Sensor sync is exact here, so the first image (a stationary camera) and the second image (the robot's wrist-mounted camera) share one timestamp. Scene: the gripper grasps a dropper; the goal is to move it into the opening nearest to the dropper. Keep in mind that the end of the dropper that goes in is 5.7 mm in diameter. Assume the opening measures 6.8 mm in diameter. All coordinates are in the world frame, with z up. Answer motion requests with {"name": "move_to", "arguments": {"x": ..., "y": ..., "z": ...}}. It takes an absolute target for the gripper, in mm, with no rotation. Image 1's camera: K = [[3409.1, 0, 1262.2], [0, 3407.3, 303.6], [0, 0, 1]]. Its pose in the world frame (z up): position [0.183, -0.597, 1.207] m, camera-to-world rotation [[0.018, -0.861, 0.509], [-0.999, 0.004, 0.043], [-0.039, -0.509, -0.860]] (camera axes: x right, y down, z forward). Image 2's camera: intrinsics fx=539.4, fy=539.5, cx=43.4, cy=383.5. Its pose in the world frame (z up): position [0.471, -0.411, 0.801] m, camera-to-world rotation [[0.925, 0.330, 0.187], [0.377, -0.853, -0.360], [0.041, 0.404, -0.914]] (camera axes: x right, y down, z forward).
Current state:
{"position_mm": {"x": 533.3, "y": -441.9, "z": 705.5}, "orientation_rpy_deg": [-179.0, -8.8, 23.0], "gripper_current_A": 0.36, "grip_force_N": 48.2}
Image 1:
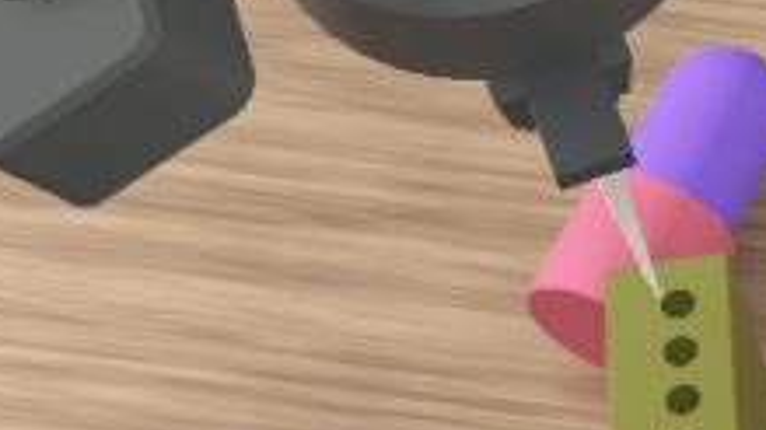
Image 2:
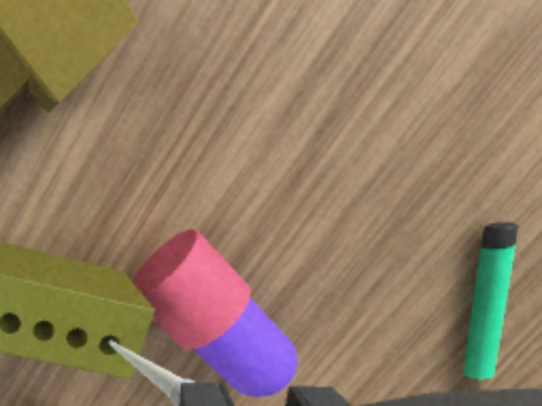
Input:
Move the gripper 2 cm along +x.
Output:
{"name": "move_to", "arguments": {"x": 553.3, "y": -441.9, "z": 705.5}}
